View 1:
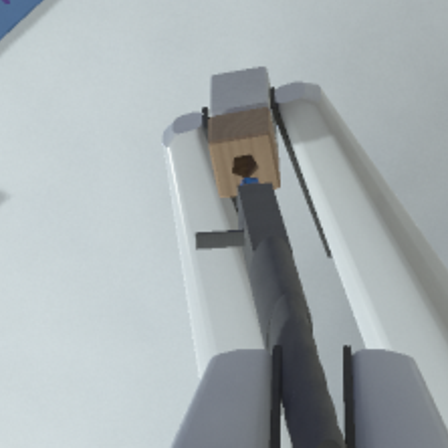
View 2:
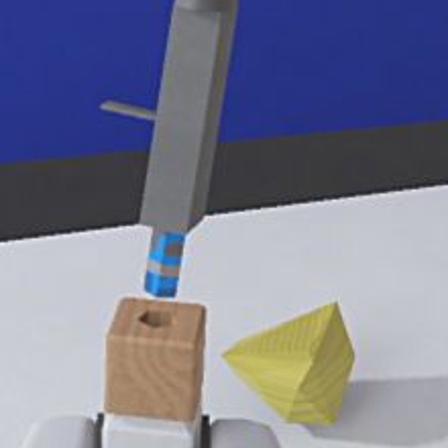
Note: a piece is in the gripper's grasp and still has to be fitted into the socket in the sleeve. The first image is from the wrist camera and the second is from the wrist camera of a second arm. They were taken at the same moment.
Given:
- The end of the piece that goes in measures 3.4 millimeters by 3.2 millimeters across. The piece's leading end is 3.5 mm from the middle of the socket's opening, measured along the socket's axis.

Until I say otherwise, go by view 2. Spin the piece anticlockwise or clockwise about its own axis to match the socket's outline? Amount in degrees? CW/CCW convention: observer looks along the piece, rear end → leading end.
anticlockwise, 9°

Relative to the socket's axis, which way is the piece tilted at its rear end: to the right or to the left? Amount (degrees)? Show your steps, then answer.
Leading end at (160, 292)
20 mm back along its center line: (192, 92)
If it were straight, that would be at (168, 95)
The difference has a component of 24.6 px to the right
At about 10.52 px/mm, that's 24.6 / 10.52 = 2.3 mm
Its rear end leans asin(2.3 / 20) = 7° that way, so its leading end points to the left
Answer: right, 7°

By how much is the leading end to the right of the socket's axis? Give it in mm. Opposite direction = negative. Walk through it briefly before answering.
Leading end at (160, 292), socket at (157, 318)
Gap along the axis ≈ 3.5 mm
Pushed straight in, it lands at (159, 325)
Its miss has a component of 2.2 px to the right
Scale that way ≈ 10.21 px/mm
Offset = 2.2 / 10.21 = 0.2 mm
Answer: +0.2

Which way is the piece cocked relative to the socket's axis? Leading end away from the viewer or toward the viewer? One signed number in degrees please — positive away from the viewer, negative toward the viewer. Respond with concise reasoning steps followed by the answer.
If it were straight, the piece would be seen about 65° from end-on
It's seen about 70° from end-on
Its rear end leans 70 - 65 = 5° away from the viewer, so its leading end points toward the viewer
Answer: -5

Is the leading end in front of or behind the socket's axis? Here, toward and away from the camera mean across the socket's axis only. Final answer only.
in front

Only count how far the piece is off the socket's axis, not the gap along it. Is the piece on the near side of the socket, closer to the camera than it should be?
Yes
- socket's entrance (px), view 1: (244, 166)
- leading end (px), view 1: (249, 187)
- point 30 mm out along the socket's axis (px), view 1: (247, 284)
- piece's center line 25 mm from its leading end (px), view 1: (269, 263)
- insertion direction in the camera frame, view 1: [-0.03, -0.28, 0.96]
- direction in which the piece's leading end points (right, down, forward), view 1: [-0.11, -0.16, 0.98]
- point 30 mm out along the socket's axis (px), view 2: (168, 24)
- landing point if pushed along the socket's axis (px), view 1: (249, 175)
